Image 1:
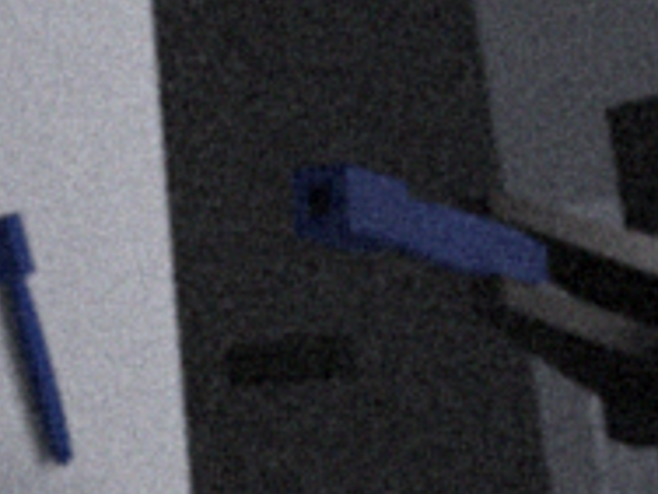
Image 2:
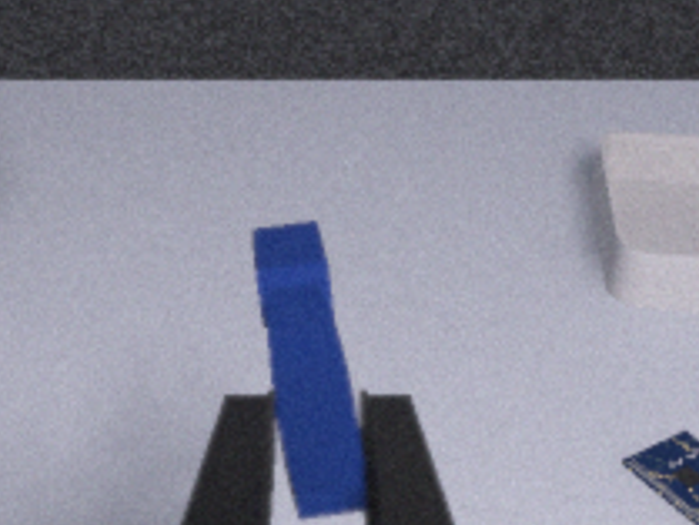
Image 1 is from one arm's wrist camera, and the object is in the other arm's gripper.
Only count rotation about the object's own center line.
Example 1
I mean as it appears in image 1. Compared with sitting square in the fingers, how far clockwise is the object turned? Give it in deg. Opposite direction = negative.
6
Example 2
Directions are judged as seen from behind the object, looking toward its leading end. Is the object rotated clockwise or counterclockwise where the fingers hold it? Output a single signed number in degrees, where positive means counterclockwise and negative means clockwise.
6
